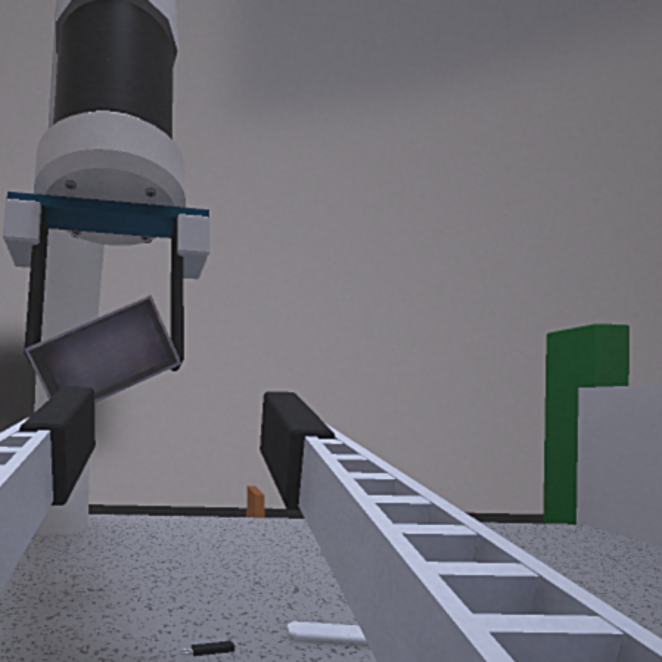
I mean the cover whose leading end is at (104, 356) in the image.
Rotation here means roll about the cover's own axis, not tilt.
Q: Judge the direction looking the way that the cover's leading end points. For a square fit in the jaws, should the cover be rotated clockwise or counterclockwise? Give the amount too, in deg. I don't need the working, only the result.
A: Counterclockwise, 26°
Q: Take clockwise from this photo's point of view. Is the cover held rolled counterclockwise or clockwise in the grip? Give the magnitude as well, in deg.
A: Counterclockwise, 26°
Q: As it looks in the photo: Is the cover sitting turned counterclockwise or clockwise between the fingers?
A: Counterclockwise
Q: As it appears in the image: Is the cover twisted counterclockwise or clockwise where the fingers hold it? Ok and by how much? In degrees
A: Counterclockwise, 26°
